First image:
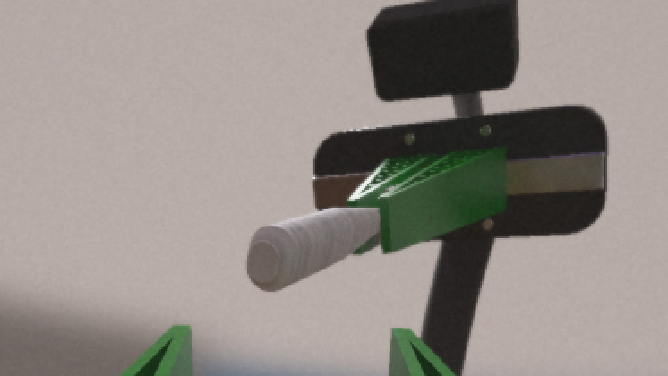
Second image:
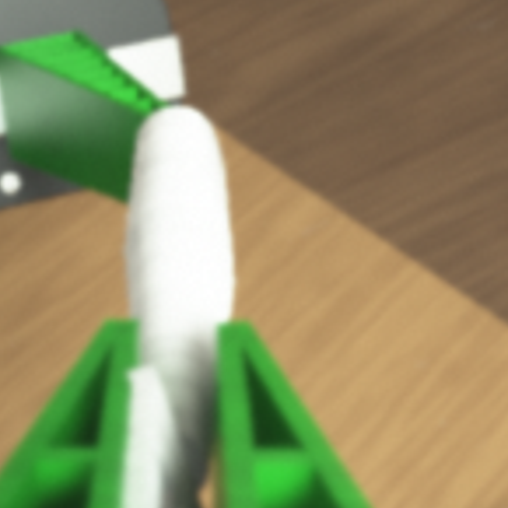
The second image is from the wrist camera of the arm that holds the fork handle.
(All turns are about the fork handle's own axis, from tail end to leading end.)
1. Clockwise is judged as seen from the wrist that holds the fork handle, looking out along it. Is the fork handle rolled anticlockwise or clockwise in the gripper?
Anticlockwise
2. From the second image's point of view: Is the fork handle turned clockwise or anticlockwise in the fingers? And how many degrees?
Anticlockwise, 18°
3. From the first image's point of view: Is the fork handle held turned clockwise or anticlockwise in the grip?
Clockwise
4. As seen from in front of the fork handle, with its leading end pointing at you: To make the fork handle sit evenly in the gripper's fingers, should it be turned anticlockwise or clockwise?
Anticlockwise
